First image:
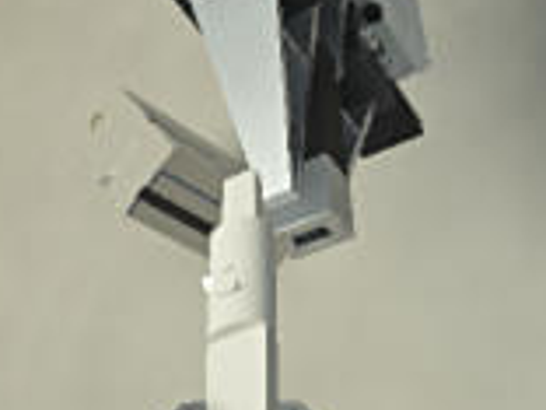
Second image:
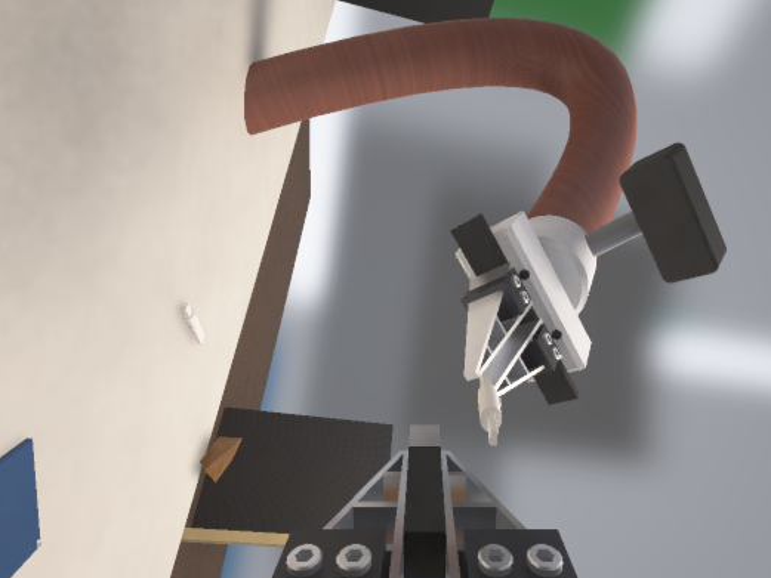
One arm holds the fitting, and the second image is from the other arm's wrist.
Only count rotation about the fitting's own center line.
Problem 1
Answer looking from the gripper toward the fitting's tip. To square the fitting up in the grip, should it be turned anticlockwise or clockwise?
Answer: clockwise
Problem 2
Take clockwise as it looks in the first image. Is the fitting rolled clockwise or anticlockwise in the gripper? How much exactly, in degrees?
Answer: anticlockwise, 30.9 degrees
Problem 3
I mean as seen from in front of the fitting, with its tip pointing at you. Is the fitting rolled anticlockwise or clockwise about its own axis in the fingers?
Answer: clockwise
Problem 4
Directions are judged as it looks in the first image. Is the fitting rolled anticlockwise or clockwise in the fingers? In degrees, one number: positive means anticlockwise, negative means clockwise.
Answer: +30.9
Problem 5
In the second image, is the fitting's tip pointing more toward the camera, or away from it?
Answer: toward
